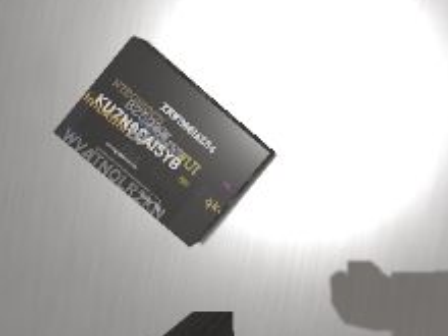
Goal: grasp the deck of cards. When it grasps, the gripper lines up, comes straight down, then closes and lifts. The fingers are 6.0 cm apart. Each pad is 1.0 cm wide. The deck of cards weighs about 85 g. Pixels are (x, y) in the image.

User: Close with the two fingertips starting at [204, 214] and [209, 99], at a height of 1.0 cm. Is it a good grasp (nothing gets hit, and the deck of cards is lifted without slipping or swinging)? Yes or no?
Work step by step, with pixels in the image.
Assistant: Way in: a finger hits the deck of cards at [208, 220].
Answer: No
